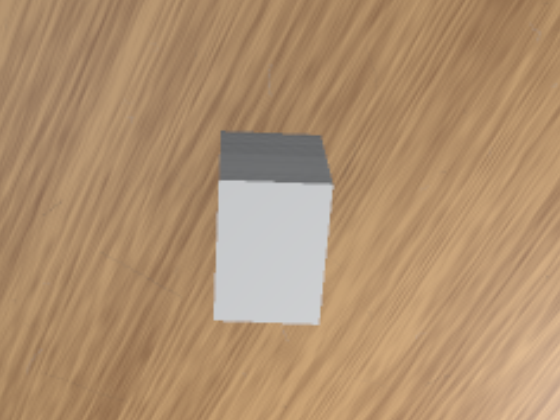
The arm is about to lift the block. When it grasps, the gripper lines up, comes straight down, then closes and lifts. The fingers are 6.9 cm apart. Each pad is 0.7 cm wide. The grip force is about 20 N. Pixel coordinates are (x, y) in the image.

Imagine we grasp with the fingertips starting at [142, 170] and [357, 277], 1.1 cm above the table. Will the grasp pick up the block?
Yes
